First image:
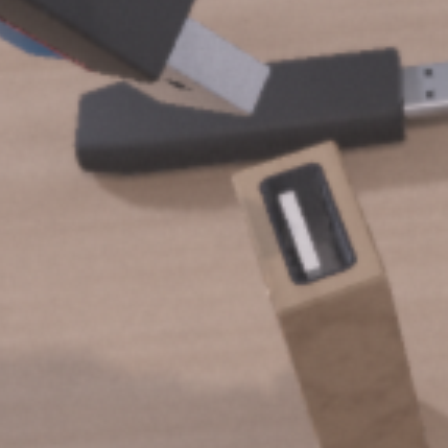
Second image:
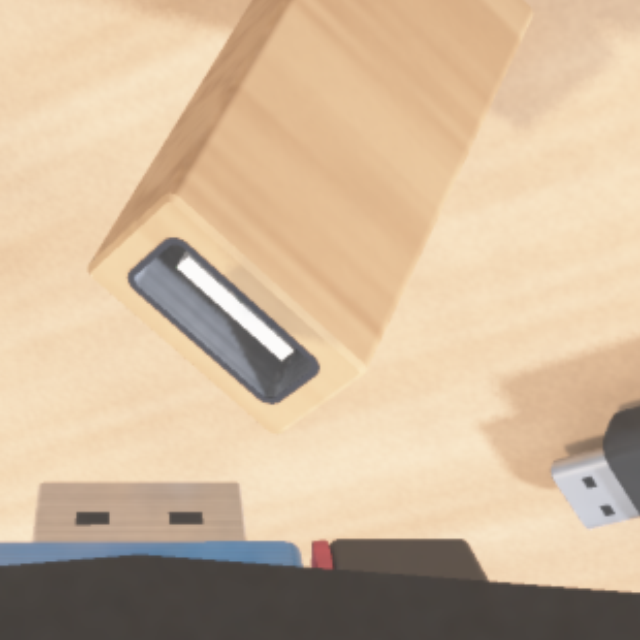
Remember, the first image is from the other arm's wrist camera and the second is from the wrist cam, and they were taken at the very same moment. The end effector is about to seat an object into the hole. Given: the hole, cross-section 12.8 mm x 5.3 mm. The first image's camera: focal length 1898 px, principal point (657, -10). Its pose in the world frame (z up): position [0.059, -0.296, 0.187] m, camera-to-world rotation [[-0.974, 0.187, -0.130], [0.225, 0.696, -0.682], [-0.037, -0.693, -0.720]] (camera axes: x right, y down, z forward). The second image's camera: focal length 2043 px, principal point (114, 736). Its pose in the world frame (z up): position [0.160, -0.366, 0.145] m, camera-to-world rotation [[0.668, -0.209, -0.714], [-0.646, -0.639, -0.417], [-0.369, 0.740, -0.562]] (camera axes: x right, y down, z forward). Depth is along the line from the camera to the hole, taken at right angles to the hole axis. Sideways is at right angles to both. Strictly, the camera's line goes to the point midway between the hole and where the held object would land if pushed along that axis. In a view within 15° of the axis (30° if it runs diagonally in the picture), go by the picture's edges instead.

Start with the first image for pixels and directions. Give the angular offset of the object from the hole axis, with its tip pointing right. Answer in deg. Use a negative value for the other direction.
31

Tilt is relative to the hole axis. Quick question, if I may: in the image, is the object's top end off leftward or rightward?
It is off 31° leftward.

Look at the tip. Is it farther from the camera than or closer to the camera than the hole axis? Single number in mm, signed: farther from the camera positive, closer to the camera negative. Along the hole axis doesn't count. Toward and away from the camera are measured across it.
-0.4

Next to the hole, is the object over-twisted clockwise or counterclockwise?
counterclockwise
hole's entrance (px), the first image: (306, 222)
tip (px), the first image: (215, 85)
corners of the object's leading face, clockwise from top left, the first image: (181, 55), (273, 68), (251, 117), (160, 102)
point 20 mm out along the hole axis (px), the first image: (267, 82)
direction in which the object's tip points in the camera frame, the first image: [0.52, 0.45, 0.72]
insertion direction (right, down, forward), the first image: [0.04, 0.69, 0.72]
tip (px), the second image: (139, 515)
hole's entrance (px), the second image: (223, 322)
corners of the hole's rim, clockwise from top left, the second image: (131, 279), (175, 240), (316, 366), (269, 401)
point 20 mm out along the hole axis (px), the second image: (113, 525)
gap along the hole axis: 21.8 mm
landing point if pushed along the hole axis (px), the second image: (259, 290)
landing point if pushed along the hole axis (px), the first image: (263, 239)

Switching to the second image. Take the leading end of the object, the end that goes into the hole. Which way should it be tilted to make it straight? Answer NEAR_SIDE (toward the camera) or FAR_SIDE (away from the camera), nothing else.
NEAR_SIDE
